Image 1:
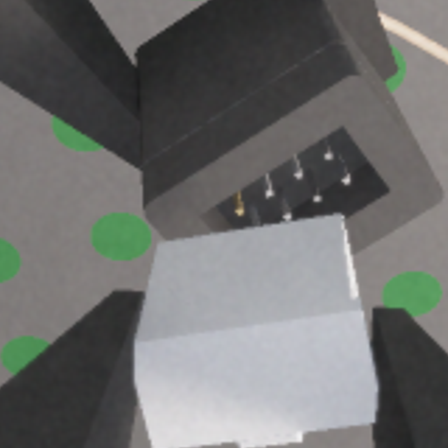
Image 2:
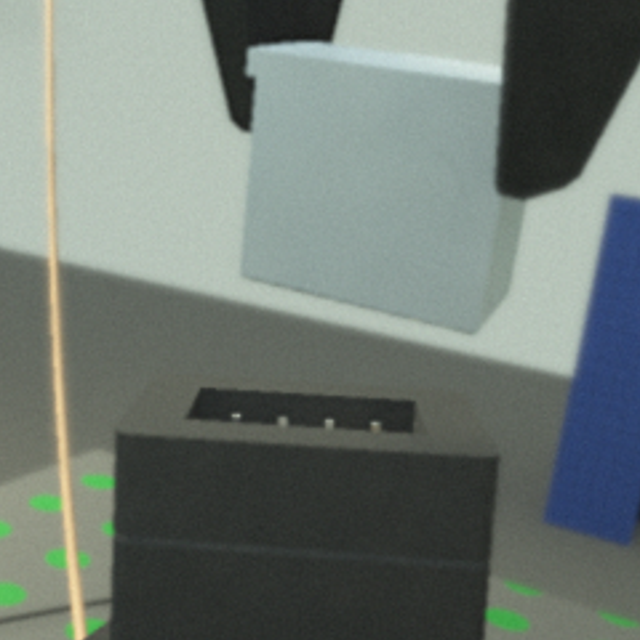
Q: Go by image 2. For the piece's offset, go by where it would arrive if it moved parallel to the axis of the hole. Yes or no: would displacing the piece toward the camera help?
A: No

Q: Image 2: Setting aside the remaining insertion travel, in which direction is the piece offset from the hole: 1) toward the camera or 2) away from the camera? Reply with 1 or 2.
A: 1

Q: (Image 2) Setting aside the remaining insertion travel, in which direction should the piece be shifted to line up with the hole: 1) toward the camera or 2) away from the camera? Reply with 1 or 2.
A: 2

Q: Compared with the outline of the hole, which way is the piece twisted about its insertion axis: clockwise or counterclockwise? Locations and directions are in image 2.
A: It's twisted clockwise.

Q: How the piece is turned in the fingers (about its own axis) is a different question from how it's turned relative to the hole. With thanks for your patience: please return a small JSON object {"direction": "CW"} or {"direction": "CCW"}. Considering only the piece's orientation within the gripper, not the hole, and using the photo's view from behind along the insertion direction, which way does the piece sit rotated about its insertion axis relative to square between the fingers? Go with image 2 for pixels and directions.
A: {"direction": "CCW"}

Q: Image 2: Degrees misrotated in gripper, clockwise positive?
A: -14°

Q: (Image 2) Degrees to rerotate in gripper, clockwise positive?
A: +14°

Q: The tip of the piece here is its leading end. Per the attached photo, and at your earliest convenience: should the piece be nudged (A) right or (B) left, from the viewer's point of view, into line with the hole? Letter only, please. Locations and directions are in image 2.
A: B

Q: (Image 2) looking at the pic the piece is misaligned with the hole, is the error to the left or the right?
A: to the right

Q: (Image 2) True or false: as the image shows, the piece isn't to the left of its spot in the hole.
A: True

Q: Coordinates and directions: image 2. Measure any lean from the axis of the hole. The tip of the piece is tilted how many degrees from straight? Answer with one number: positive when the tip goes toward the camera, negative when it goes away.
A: -11°

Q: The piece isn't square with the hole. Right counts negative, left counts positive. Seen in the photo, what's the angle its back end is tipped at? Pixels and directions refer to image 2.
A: -4°
